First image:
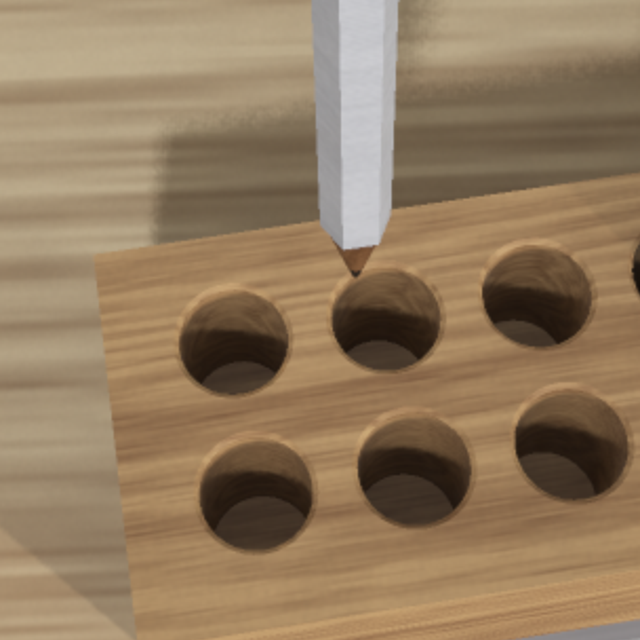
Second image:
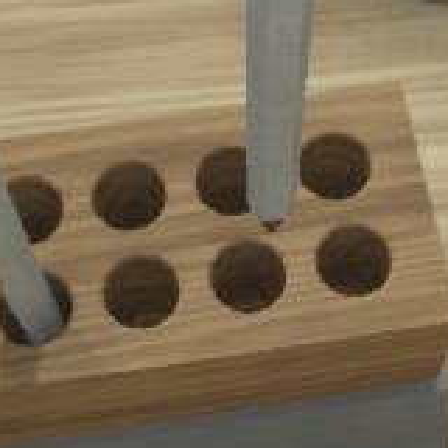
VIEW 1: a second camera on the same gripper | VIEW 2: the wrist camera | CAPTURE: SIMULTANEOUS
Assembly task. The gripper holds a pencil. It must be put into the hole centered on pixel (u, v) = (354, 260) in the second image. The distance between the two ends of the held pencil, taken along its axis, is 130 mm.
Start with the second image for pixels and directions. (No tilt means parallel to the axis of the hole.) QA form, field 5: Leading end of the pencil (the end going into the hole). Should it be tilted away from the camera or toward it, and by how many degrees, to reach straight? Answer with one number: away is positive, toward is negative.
-4°
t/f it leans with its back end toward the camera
true
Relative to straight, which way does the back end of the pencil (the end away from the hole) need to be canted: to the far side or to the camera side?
Far side
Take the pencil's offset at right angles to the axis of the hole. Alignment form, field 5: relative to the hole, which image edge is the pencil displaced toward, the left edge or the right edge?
Left edge
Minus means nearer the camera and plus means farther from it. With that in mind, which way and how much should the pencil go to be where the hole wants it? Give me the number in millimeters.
+3 mm
